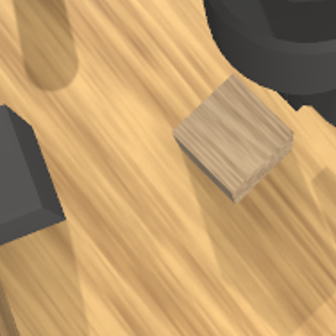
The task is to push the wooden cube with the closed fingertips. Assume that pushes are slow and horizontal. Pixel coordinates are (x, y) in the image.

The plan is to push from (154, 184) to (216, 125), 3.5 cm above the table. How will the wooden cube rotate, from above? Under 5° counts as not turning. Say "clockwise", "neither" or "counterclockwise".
clockwise
